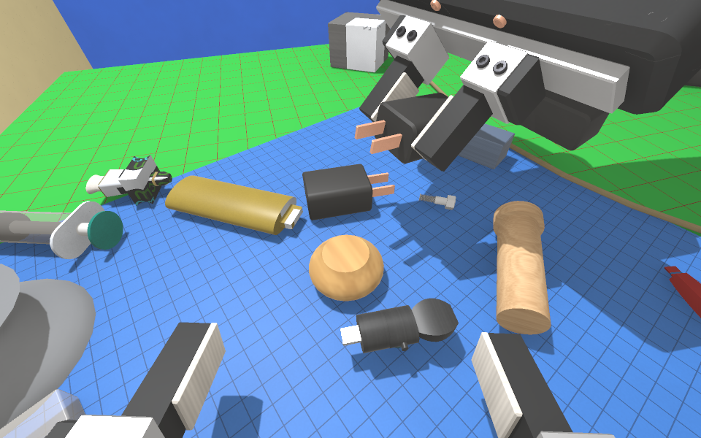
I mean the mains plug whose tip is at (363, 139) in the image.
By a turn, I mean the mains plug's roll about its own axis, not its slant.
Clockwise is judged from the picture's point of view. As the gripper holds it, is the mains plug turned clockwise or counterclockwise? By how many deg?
Clockwise, 4 degrees
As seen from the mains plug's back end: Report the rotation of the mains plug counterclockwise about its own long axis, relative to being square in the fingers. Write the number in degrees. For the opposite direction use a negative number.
4
